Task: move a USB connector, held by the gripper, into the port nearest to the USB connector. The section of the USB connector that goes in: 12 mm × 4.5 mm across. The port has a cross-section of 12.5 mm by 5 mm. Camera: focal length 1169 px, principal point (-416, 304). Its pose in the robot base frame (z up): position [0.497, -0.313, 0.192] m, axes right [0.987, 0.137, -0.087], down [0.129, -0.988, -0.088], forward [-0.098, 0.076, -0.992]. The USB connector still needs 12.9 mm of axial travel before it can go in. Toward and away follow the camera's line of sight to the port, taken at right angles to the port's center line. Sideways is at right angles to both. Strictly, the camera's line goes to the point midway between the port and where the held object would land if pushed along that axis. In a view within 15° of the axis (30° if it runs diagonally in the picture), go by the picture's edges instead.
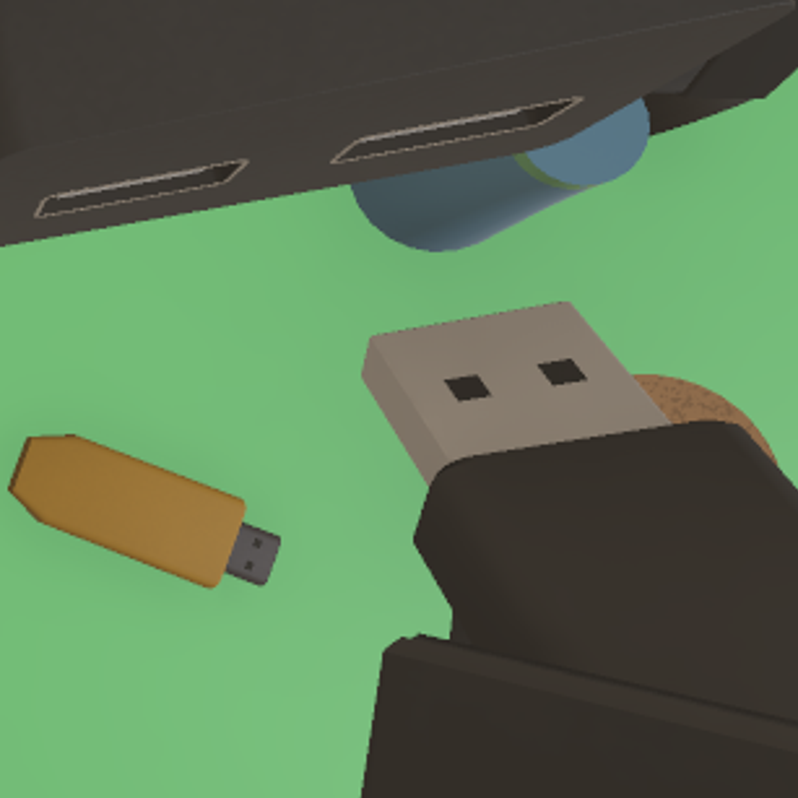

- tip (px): (460, 338)
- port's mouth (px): (450, 131)
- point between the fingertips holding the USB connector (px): (700, 672)
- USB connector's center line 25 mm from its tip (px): (706, 682)
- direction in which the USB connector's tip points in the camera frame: [0.01, -0.70, 0.71]
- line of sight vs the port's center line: 78 degrees
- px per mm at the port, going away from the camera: 3.3
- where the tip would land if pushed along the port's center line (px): (405, 159)
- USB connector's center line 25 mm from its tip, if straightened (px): (578, 723)

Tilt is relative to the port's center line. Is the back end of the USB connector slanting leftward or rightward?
It slants rightward.

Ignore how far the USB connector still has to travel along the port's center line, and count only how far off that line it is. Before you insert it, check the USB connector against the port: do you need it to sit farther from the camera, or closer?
Closer

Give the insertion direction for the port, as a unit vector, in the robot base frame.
[-0.28, 0.95, -0.13]

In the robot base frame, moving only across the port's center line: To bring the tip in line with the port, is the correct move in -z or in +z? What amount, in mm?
+z, 5.6 mm

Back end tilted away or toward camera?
toward

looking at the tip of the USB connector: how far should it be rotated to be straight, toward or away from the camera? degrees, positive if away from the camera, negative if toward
-30°

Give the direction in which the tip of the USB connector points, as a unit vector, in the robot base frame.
[-0.15, 0.75, -0.64]

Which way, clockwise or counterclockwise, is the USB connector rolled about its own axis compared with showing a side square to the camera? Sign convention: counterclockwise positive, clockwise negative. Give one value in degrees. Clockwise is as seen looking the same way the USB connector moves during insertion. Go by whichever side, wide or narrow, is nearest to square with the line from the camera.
-28
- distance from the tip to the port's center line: 5.7 mm
